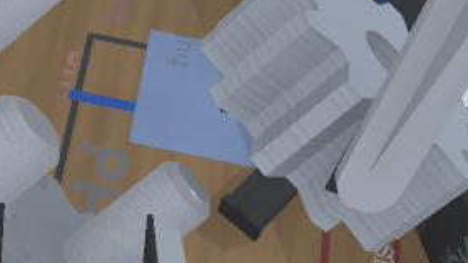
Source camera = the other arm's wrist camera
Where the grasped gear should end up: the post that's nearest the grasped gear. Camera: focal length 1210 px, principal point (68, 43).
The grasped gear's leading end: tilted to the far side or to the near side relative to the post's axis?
Far side
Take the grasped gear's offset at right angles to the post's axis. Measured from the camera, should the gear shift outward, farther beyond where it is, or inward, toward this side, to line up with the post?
Inward
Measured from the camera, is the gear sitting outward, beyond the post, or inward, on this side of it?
Outward
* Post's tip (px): (194, 182)
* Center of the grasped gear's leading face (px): (301, 132)
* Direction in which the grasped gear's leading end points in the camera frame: [-0.64, 0.62, 0.45]
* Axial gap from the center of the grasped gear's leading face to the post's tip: 23 mm
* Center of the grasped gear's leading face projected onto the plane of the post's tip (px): (212, 200)
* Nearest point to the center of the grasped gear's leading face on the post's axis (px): (283, 113)
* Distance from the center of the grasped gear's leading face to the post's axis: 6 mm
